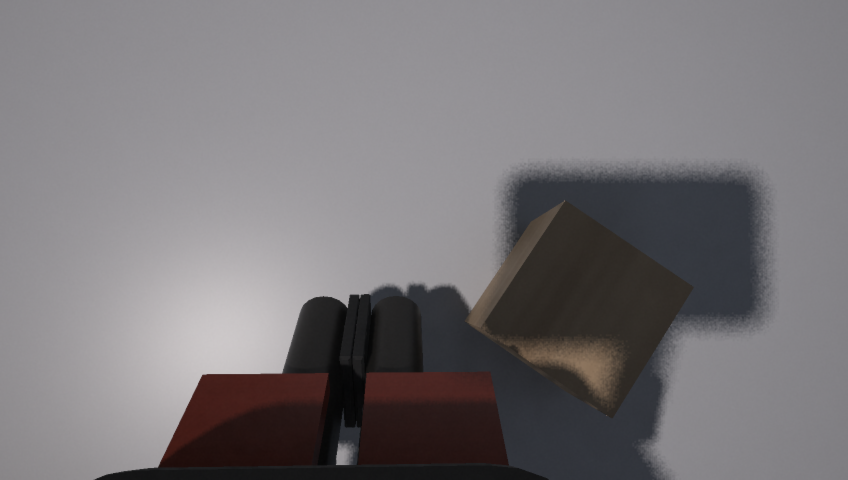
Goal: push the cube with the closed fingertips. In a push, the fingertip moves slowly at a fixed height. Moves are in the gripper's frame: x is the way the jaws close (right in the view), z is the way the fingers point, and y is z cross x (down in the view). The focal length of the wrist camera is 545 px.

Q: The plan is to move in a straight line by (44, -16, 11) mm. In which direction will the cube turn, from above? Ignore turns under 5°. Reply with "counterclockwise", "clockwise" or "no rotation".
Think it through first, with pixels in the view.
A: The push goes from (361, 326) to (555, 237).
In the view, it goes mostly right.
The center of mass is at (565, 306). Projected to the push's height, it's at (582, 307).
The push's line passes above the center of mass.
Pushing right, above the center of mass, turns it clockwise.
Answer: clockwise
